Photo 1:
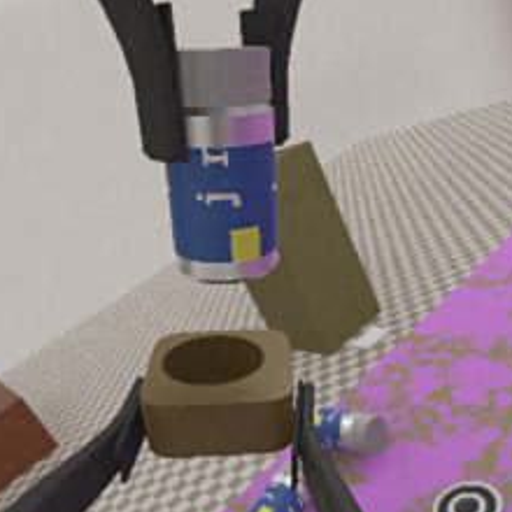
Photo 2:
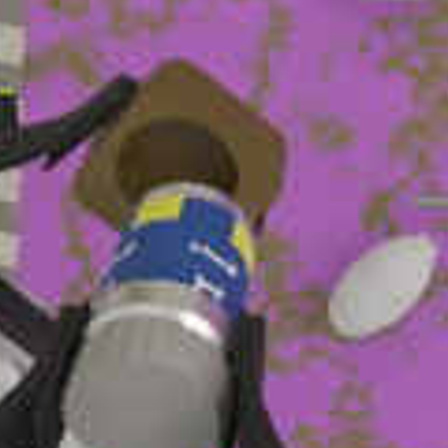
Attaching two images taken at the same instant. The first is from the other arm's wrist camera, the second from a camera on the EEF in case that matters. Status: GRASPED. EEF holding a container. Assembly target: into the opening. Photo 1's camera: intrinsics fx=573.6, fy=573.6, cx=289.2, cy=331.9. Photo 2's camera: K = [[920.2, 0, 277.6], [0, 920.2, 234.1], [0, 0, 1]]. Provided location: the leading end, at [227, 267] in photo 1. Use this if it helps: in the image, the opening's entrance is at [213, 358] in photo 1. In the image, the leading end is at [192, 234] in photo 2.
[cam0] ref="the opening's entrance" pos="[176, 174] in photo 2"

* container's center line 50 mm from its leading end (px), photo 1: [215, 80]

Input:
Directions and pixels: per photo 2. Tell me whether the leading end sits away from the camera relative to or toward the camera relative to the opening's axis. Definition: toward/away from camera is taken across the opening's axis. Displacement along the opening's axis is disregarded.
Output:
toward
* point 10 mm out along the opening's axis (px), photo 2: [170, 194]
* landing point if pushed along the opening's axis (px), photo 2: [208, 174]

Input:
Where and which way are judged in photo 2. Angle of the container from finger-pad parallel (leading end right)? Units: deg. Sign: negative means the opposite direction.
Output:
0
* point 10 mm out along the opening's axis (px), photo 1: [210, 329]
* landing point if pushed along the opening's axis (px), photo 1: [233, 349]

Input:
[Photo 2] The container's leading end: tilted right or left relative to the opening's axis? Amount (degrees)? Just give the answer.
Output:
0 degrees
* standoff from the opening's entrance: 27.1 mm

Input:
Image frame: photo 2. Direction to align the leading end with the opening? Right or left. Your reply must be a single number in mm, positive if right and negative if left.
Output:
-7.5

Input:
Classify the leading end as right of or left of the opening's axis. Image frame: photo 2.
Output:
right

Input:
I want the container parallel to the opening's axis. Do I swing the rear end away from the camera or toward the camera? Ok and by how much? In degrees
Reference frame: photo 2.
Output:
toward, 1 degree

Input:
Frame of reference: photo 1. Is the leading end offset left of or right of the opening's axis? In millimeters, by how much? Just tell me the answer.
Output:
right, 6.2 mm

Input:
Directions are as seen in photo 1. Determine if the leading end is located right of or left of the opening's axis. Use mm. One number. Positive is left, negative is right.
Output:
-6.2
